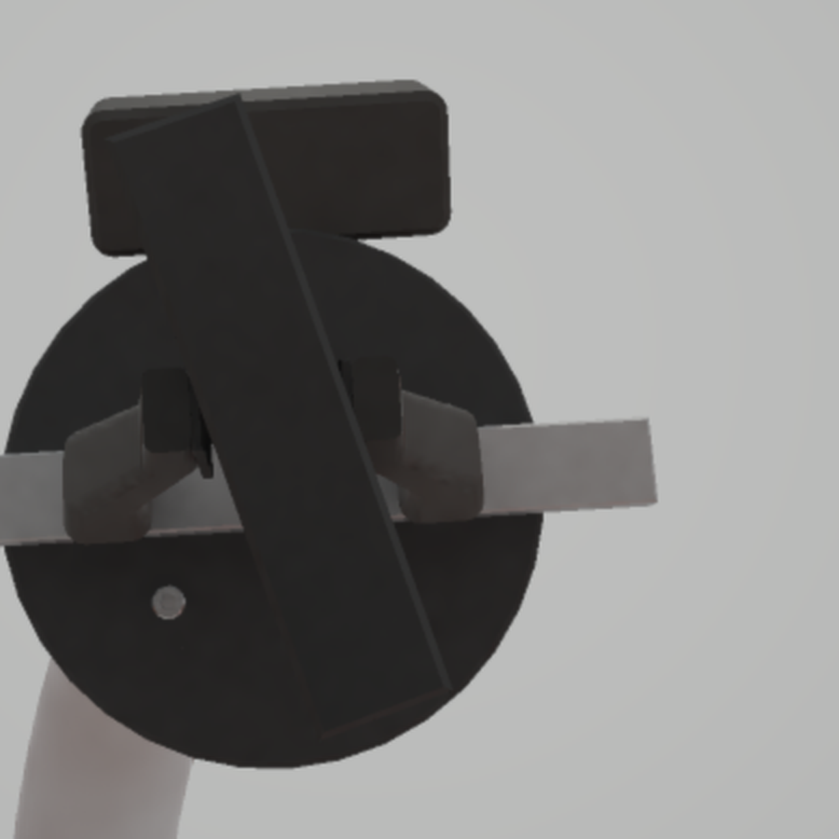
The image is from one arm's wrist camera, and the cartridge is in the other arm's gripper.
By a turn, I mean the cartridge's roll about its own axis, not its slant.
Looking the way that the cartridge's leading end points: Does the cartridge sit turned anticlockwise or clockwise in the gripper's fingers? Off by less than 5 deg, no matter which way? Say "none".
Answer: Clockwise

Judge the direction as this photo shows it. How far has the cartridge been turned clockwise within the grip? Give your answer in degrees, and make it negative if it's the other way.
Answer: -16

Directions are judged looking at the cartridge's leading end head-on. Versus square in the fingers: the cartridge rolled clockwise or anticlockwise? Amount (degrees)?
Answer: Anticlockwise, 16 deg
